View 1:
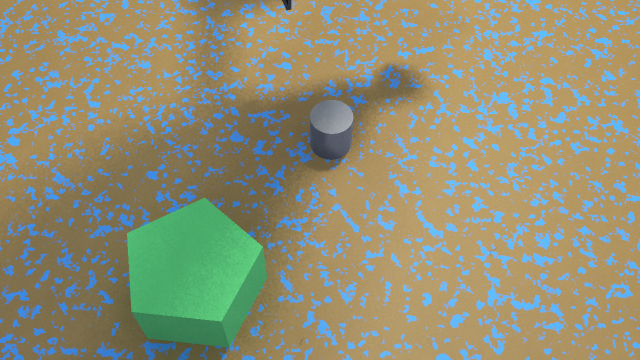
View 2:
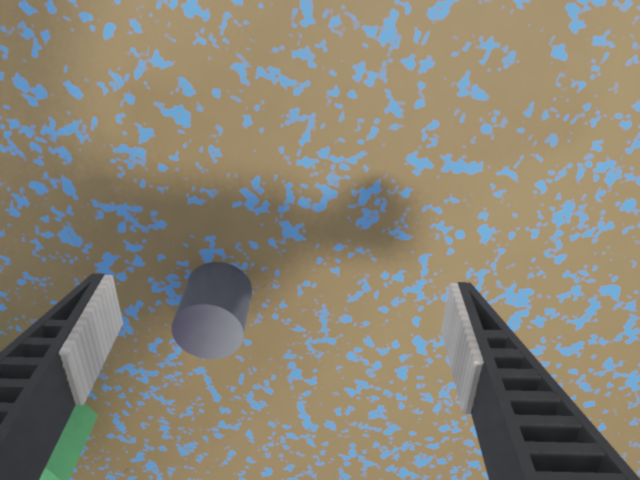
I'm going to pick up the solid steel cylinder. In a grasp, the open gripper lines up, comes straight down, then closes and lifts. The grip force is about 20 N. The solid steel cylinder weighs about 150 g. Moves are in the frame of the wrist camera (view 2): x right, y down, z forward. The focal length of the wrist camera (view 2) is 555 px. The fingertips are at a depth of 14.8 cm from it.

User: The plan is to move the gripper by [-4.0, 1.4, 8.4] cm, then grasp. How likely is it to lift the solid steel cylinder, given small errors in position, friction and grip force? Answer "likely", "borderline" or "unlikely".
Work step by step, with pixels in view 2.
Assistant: Open fingertips: [94, 311] and [303, 315]
Their height above the table: 2.0 cm
Way in: clear.
The fingers overlap it by 1.0 cm from their tips.
Width at the pads: 2.8 cm
Once gripped, the pads press on it head-on.
Weight: about 150 g
Center of mass: [214, 309], 0.2 cm horizontally from the middle of where it's gripped
The pads can hold that.
Answer: likely

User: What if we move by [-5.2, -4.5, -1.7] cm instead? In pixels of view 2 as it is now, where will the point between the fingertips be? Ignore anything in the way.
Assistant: [57, 119]

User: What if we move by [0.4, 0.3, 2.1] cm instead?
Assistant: [297, 305]

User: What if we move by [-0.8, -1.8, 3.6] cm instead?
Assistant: [264, 235]

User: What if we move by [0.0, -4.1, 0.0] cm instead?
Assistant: [281, 149]
